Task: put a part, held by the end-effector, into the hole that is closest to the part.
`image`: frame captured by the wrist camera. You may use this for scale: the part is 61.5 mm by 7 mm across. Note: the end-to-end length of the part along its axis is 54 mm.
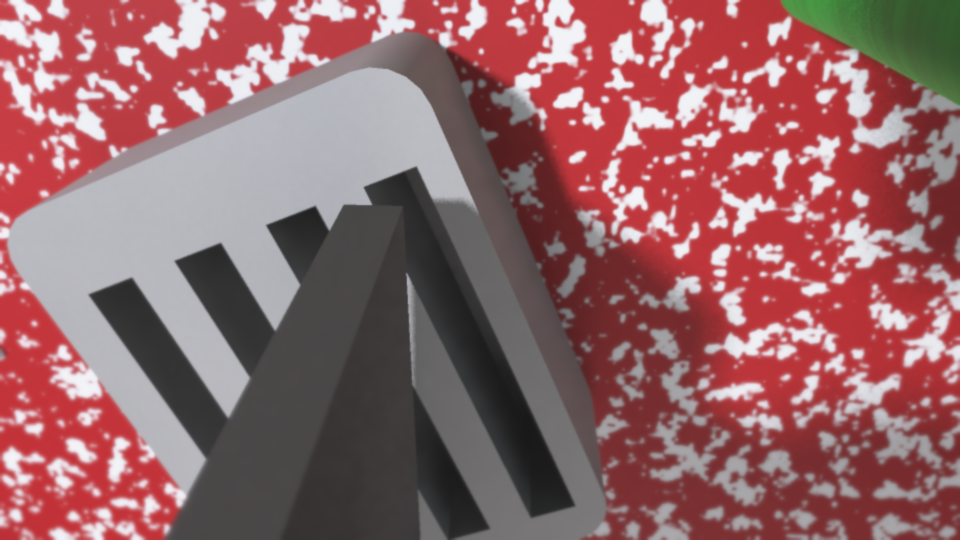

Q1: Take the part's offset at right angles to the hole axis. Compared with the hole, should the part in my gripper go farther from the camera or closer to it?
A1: It should go farther from the camera.
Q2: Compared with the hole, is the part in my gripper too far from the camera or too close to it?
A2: It's too close to the camera.
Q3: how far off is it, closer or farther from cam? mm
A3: closer, 5.1 mm
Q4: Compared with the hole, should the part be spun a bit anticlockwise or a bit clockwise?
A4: anticlockwise
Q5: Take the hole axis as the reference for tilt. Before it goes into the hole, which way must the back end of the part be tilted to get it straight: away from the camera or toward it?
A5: The back end must be tilted 3° toward the camera.
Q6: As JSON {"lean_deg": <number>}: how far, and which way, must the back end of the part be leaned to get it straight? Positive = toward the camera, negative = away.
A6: {"lean_deg": 3}
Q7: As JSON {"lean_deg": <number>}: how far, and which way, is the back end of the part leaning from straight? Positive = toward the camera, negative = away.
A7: {"lean_deg": -3}
